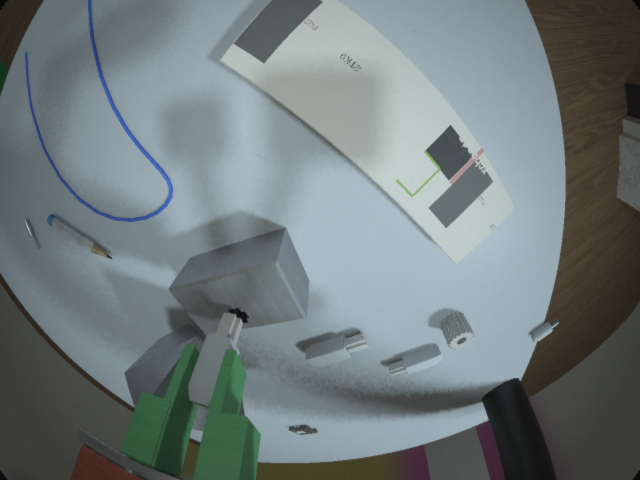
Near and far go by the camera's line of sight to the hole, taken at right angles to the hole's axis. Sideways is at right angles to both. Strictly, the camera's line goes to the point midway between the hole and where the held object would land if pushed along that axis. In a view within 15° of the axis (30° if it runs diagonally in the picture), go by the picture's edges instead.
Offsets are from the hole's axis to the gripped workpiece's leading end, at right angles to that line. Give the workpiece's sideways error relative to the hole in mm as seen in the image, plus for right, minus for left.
-2.5 mm

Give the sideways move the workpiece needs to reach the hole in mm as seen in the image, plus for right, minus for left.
+2.5 mm

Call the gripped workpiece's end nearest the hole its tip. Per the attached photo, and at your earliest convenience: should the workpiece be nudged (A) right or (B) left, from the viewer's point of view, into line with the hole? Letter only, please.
A

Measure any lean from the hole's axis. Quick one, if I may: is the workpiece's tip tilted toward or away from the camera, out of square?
Toward

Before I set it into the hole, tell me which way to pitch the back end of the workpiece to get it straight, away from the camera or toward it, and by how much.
Toward the camera by 9°

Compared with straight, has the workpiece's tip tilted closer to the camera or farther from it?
Closer to the camera.

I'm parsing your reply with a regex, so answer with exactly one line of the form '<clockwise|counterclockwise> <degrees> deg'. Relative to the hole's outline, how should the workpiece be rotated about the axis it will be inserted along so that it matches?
counterclockwise 18 deg

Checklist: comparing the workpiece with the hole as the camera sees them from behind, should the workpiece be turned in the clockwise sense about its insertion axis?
No

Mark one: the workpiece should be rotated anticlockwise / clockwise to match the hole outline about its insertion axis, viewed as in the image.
anticlockwise
